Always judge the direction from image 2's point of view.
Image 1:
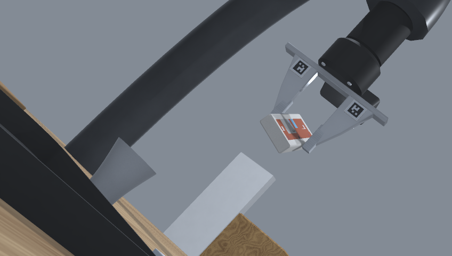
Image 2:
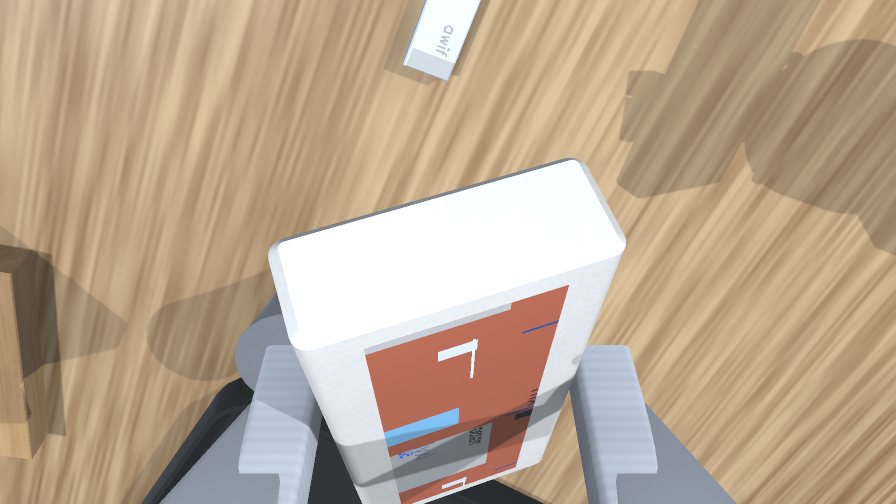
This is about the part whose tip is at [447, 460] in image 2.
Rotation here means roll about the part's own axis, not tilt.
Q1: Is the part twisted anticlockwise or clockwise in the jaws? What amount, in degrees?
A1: Anticlockwise, 19°
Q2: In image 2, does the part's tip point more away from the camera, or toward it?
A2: Away
